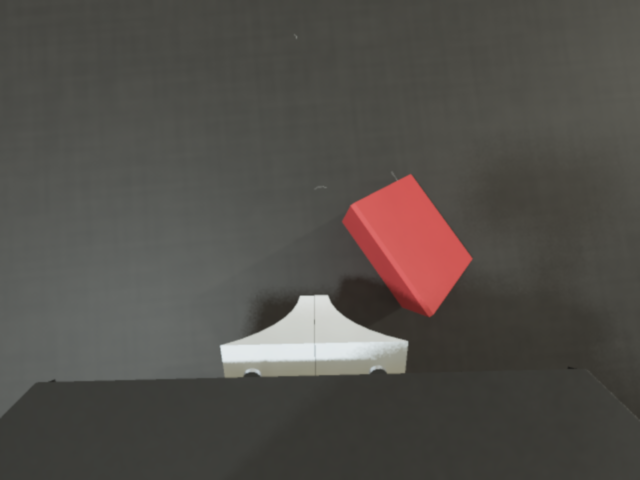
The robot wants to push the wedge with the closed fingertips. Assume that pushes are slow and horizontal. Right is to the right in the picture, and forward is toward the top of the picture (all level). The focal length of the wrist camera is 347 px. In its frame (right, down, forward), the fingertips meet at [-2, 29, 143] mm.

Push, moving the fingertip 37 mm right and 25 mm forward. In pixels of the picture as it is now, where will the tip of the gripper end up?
[401, 250]

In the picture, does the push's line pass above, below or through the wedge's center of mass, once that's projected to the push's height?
Through it

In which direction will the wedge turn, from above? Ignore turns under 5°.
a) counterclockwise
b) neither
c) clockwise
b

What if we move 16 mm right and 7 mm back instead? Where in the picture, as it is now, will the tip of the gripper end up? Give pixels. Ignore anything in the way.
[354, 328]

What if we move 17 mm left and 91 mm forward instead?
[276, 100]

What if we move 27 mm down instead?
[313, 305]
